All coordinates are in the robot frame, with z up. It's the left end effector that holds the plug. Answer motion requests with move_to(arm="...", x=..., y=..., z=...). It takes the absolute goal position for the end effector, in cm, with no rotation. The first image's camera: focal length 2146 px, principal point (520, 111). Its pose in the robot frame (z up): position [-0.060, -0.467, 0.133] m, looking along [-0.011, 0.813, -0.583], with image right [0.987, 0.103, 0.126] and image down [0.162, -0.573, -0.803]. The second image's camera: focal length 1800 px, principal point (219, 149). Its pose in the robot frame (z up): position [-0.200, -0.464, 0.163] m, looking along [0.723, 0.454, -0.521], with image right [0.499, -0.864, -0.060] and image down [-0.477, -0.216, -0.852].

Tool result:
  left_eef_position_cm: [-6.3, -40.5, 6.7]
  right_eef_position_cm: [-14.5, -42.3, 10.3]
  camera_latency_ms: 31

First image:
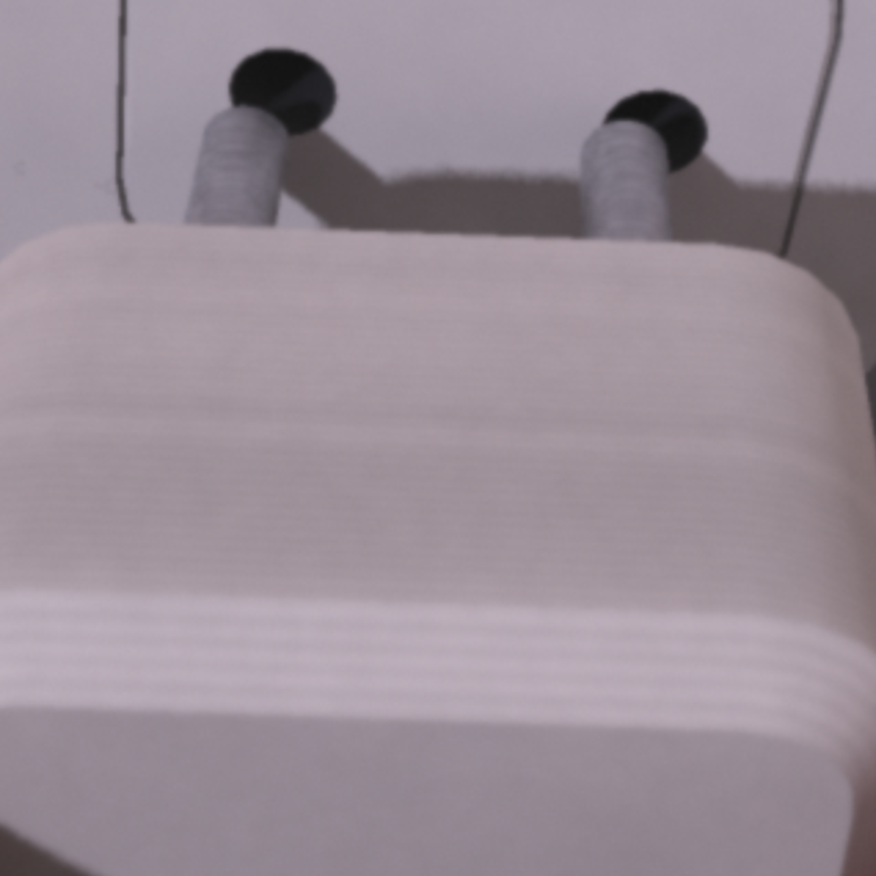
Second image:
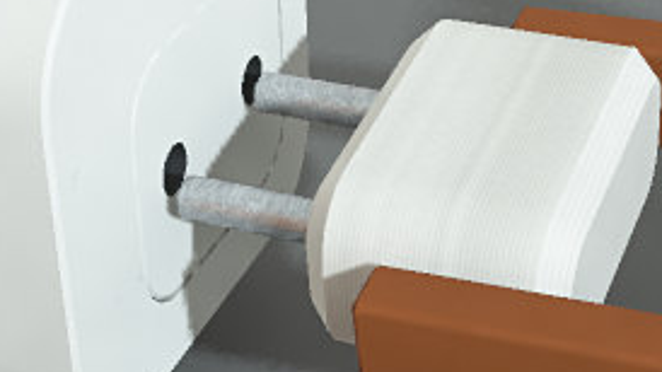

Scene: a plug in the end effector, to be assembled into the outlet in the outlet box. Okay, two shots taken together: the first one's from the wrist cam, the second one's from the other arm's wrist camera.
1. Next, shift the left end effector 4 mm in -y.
move_to(arm="left", x=-6.3, y=-40.9, z=6.7)
